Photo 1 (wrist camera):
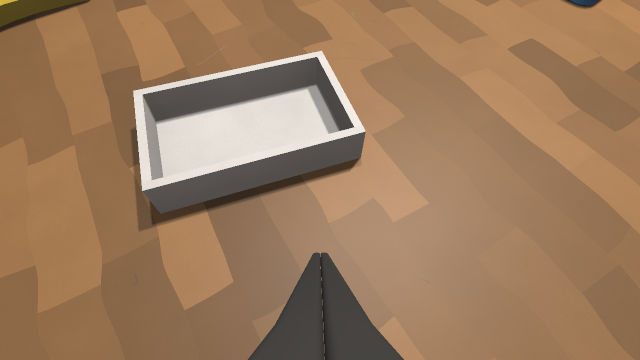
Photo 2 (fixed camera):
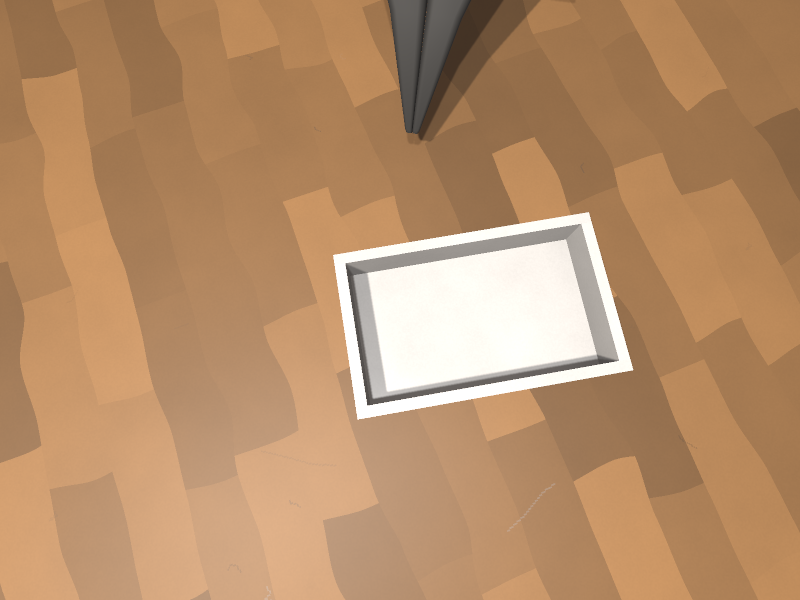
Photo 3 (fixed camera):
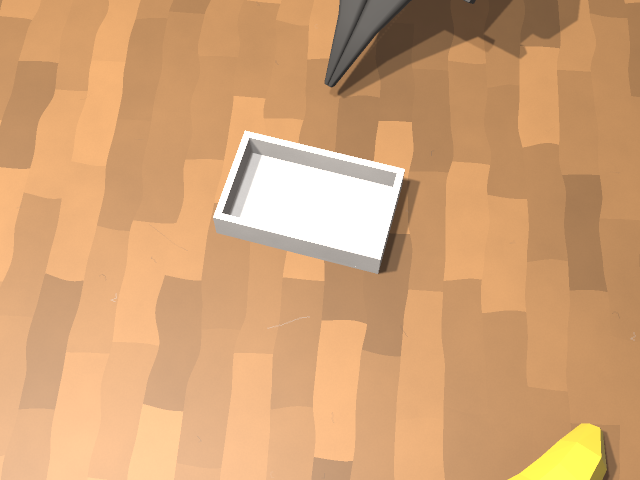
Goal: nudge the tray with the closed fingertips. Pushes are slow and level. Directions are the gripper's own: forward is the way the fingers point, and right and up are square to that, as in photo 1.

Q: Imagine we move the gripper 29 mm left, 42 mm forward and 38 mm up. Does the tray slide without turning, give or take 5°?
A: Yes
